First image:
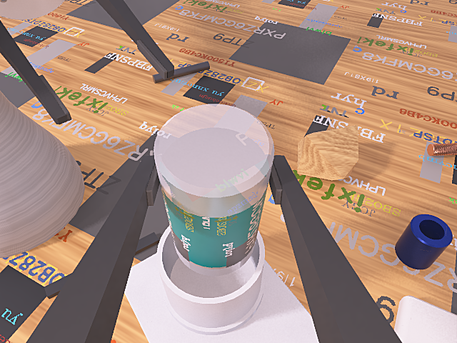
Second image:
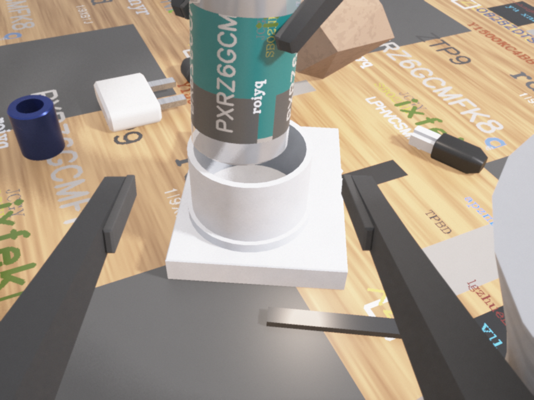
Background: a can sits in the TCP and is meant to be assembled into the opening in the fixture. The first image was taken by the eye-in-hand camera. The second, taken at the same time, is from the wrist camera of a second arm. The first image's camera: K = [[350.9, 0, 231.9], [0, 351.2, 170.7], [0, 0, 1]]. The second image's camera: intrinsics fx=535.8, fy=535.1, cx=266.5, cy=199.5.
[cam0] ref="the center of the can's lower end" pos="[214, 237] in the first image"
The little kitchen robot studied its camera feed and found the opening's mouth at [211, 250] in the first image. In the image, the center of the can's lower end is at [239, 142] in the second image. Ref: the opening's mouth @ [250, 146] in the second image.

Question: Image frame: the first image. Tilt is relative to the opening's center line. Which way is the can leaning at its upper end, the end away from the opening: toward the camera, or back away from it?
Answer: Toward the camera
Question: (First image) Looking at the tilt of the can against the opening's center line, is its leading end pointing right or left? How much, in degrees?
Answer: Left, 1.4°
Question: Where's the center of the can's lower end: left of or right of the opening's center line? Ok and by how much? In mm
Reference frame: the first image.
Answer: Right, 2.5 mm
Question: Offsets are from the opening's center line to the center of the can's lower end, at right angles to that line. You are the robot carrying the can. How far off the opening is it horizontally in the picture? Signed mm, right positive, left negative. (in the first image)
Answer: +2.5 mm
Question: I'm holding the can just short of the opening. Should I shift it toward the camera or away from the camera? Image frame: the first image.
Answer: I should shift it toward the camera.
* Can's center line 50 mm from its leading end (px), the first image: [214, 182]
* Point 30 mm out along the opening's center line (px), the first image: [208, 215]
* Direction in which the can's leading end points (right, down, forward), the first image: [-0.04, 0.58, 0.81]
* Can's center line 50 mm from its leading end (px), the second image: [245, 25]
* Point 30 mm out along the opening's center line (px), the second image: [250, 85]
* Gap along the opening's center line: 4.0 mm
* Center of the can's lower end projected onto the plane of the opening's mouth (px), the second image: [239, 149]
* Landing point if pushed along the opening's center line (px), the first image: [215, 242]
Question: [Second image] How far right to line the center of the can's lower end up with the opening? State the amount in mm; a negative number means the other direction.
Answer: 4.6
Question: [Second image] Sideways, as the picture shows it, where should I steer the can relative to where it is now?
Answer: Further right
